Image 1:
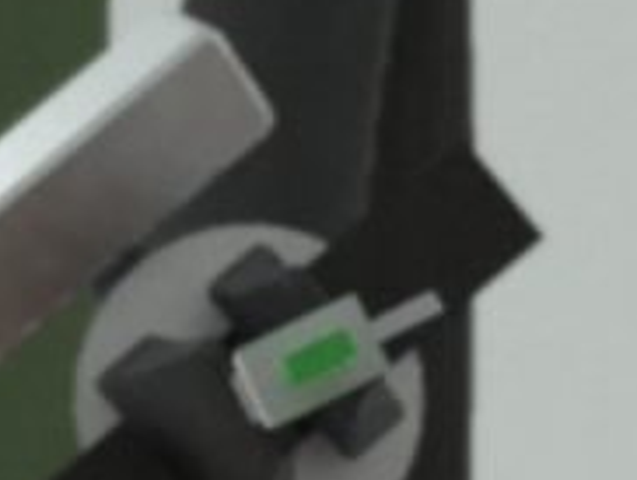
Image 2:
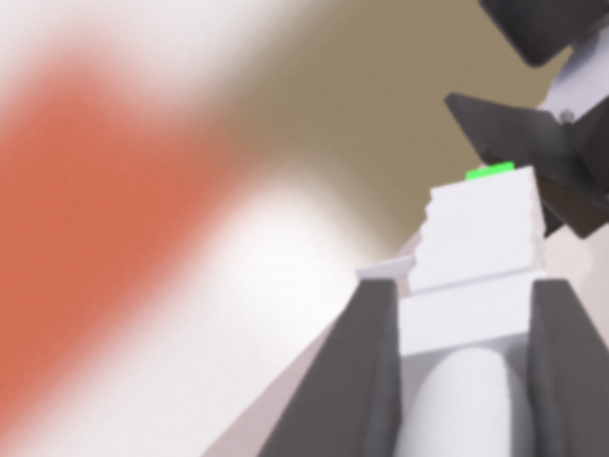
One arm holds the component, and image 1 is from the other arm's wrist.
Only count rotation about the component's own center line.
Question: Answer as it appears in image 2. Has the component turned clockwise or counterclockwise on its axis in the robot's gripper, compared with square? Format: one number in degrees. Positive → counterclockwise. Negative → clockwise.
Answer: 14

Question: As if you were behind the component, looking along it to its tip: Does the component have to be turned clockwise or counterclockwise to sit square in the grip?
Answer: clockwise

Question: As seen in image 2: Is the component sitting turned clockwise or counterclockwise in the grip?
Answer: counterclockwise
